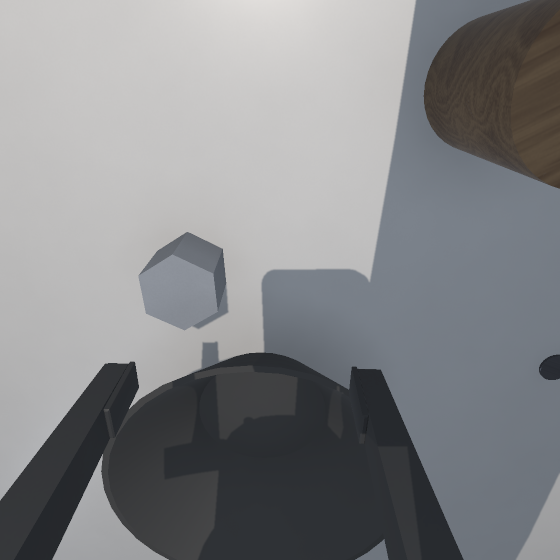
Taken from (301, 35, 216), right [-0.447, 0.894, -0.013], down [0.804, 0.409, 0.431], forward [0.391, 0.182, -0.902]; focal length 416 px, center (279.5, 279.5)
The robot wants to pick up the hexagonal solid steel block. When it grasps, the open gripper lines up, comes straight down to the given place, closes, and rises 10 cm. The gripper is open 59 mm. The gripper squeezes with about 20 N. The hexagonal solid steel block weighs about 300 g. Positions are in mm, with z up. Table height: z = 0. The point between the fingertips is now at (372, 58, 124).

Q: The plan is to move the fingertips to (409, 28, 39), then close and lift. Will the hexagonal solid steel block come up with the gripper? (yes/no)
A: no

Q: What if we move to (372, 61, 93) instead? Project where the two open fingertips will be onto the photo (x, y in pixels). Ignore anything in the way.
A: (172, 321) and (343, 324)

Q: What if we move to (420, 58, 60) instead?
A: (149, 360) and (277, 363)

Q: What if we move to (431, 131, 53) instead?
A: (280, 421) and (394, 423)

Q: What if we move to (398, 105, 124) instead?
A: (250, 485) and (433, 489)

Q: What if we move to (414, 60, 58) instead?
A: (159, 349) and (287, 352)

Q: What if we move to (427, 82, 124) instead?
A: (153, 514) and (327, 519)

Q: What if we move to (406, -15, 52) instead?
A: (5, 261) and (141, 264)

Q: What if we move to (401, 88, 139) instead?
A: (187, 518) and (395, 523)
